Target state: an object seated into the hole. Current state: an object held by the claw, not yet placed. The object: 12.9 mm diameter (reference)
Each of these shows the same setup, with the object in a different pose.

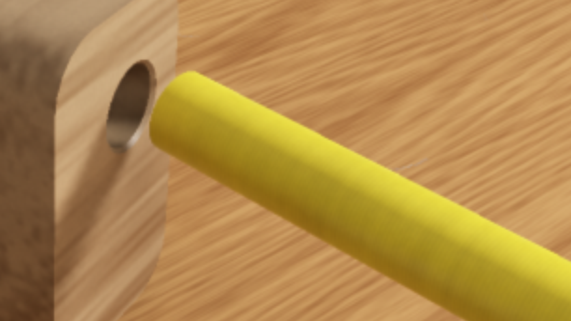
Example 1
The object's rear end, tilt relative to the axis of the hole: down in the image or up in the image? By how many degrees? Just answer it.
8° down
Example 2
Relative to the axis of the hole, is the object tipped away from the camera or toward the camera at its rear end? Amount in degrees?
10° toward

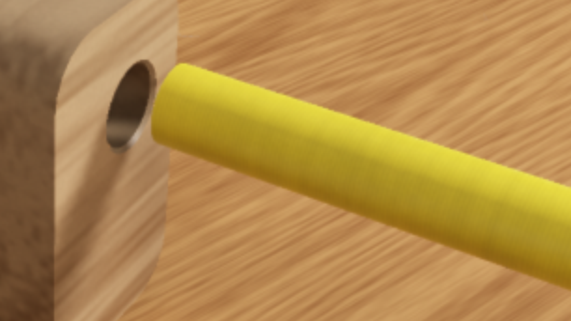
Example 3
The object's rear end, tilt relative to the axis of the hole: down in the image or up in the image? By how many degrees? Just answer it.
0°
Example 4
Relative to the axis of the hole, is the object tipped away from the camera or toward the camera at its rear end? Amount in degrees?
0°

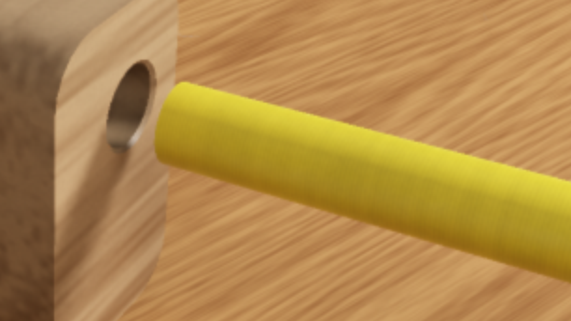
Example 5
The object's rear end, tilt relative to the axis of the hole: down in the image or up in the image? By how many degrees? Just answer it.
3° up
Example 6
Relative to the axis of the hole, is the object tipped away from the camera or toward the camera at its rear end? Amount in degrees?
1° toward

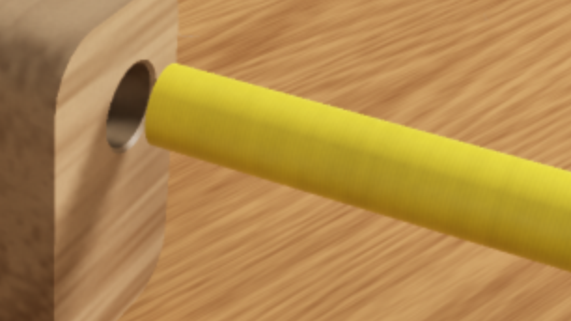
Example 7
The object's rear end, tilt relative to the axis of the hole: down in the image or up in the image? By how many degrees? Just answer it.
2° up
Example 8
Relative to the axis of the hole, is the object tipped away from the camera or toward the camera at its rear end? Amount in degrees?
3° away

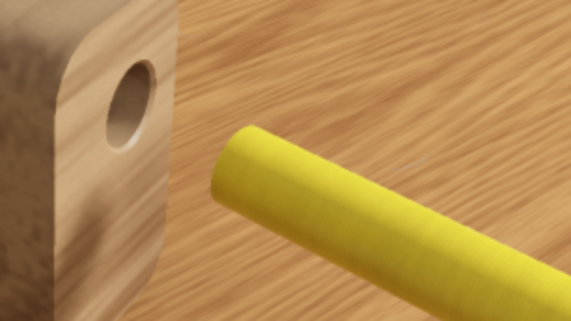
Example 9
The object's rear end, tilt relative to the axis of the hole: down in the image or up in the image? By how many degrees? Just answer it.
7° down
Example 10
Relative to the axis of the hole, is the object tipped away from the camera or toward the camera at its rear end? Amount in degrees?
7° toward

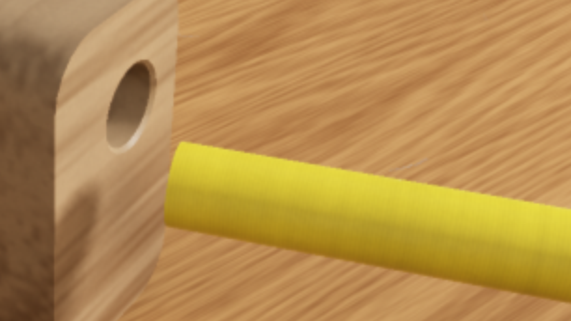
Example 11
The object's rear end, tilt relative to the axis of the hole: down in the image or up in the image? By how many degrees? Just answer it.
9° up
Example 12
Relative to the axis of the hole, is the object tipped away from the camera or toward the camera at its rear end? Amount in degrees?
12° away

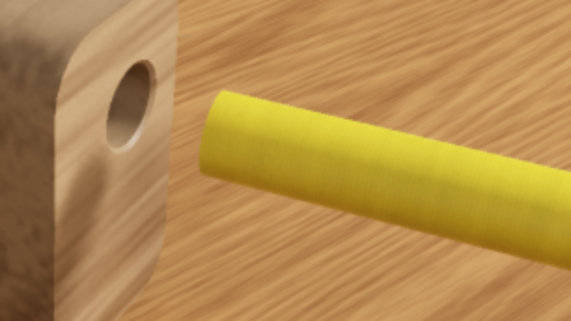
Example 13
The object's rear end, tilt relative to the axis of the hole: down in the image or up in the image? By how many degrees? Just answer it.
4° up
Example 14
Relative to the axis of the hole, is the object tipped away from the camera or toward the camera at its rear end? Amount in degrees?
6° away

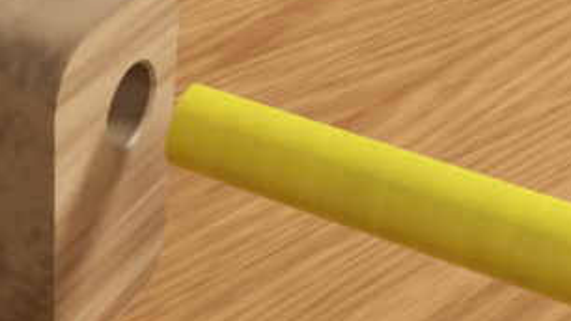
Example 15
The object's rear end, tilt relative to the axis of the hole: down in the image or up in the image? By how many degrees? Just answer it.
0°
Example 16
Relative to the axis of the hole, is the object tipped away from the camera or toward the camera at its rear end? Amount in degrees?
0°
